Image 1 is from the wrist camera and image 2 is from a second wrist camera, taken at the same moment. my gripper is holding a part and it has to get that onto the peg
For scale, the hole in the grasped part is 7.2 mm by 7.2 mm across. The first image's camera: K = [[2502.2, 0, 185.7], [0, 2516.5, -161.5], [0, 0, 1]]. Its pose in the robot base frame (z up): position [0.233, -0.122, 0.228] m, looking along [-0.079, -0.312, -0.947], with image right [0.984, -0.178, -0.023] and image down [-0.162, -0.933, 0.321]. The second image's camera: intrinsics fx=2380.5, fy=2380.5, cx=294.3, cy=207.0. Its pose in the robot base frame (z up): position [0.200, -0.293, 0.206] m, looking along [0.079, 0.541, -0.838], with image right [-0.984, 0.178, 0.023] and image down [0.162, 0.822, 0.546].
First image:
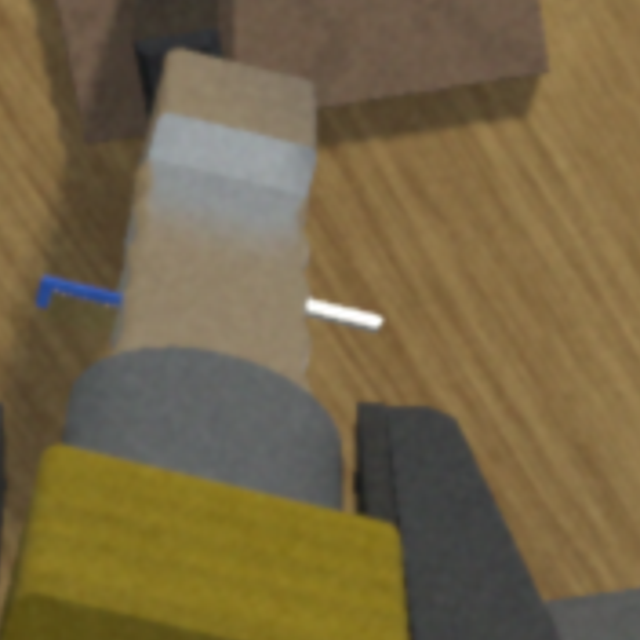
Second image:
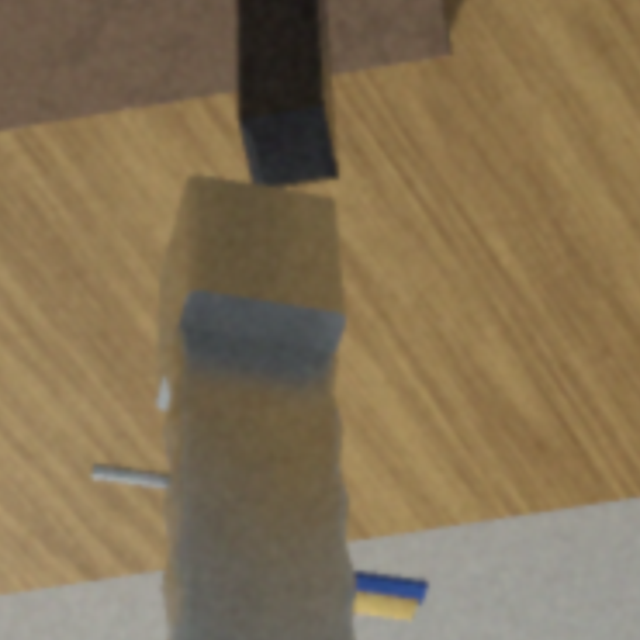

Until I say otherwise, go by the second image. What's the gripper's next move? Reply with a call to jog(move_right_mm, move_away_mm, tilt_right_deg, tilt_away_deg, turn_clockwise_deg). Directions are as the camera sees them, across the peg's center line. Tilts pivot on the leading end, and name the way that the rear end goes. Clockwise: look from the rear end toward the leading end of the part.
jog(3.3, -0.6, -1, -4, -24)

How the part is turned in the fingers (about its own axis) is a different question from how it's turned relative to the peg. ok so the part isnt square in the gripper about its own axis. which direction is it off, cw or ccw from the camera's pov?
cw

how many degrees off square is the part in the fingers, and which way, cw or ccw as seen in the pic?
14° cw

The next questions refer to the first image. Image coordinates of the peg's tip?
[182, 79]

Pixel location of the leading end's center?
[225, 132]

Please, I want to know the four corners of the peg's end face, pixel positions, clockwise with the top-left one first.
[145, 55], [208, 45], [219, 103], [157, 112]

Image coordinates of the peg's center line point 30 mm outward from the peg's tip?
[171, 269]

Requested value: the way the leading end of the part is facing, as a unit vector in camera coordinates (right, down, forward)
[0.04, -0.25, 0.97]

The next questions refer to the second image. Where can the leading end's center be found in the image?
[246, 242]

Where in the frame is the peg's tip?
[289, 156]

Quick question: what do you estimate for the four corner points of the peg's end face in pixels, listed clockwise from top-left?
[252, 134], [315, 124], [325, 177], [263, 187]

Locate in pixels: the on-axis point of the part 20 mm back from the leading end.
[253, 430]

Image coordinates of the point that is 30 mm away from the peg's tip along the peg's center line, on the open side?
[298, 398]

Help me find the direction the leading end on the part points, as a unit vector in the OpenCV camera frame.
[-0.04, -0.61, 0.80]

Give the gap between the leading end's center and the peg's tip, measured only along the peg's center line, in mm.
10.7

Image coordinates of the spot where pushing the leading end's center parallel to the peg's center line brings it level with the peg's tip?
[245, 163]

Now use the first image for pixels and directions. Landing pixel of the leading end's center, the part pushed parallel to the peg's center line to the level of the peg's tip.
[226, 72]

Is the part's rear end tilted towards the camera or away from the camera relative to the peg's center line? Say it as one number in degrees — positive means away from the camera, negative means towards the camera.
-4
